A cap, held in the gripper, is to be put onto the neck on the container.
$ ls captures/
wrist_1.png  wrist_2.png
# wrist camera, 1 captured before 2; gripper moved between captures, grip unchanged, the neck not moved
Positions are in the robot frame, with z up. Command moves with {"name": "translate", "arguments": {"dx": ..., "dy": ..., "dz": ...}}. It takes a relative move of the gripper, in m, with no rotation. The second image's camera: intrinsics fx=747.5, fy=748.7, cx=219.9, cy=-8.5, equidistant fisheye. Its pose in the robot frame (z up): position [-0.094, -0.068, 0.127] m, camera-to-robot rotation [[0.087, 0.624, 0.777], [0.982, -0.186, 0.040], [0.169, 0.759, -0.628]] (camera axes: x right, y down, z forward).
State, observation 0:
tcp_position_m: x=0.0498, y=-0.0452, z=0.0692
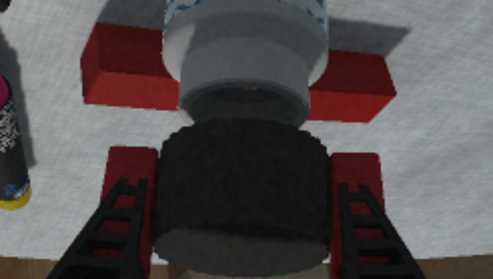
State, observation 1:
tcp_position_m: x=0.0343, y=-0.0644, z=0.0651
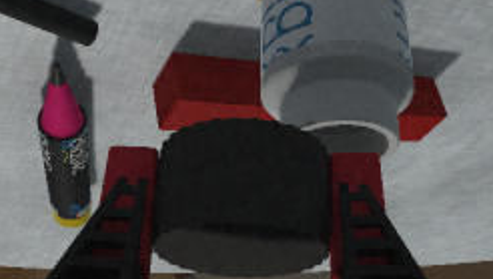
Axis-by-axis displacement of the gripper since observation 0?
x=-0.0155, y=-0.0192, z=-0.0041
